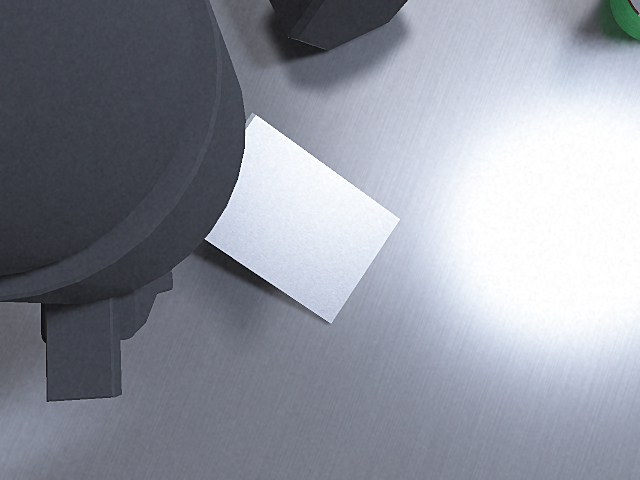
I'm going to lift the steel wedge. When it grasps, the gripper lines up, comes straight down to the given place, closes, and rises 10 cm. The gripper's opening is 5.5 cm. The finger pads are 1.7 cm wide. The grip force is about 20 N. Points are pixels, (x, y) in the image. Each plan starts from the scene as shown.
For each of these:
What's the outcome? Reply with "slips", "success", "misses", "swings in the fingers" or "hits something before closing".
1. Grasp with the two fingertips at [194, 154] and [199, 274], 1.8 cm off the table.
slips
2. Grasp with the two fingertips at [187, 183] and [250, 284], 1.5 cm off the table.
slips
